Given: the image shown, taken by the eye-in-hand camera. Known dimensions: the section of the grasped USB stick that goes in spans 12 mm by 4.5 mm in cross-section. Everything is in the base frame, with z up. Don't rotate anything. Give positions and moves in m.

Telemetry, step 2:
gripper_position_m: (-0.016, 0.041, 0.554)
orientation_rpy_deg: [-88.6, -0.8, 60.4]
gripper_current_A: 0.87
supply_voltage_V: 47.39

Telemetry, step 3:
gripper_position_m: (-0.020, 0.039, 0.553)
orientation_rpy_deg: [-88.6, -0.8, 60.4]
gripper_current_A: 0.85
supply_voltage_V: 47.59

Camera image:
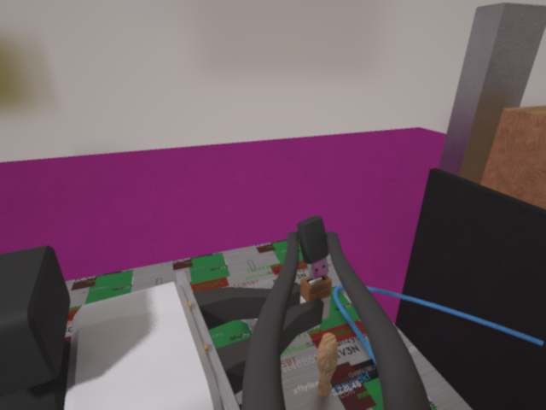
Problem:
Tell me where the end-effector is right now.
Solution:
(-0.020, 0.039, 0.553)
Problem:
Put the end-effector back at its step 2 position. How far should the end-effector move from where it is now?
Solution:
(0.004, 0.002, 0.001)
